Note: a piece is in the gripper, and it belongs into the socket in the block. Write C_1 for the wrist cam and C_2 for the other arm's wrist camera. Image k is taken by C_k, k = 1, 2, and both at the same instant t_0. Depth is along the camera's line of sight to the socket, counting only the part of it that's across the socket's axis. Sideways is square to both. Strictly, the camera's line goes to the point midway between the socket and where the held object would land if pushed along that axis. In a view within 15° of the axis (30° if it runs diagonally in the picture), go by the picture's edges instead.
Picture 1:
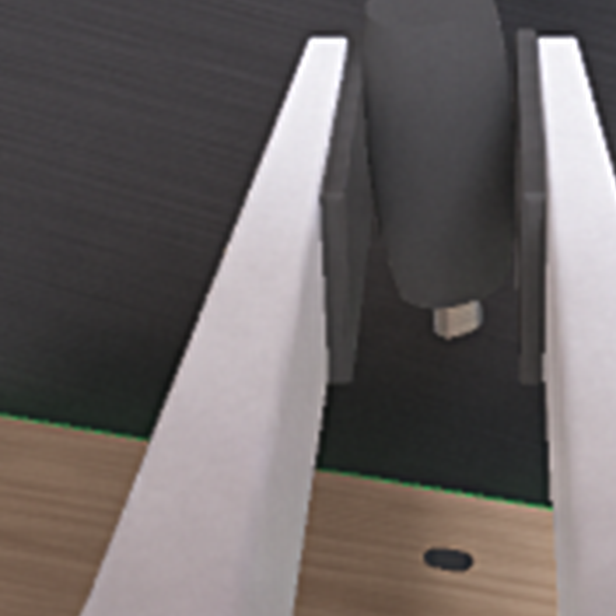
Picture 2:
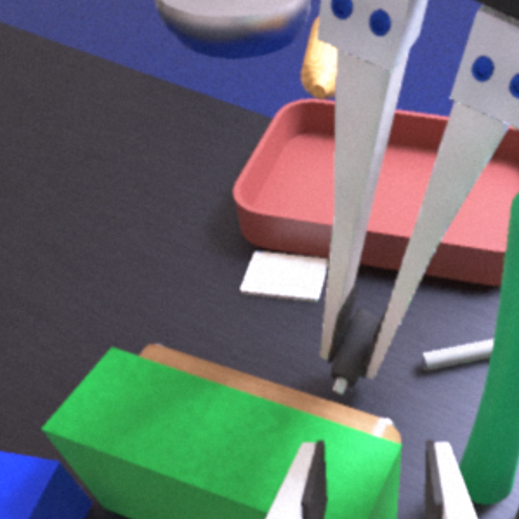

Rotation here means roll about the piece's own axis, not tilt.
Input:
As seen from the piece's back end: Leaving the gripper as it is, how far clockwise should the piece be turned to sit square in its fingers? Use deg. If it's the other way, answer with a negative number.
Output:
+23.4
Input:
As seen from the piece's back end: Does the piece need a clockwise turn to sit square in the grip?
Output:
Yes
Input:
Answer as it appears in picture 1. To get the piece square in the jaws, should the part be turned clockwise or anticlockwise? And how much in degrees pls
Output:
Clockwise, 23.4°
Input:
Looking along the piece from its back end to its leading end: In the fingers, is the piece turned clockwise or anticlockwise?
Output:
Anticlockwise
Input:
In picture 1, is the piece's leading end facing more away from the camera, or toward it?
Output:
Away
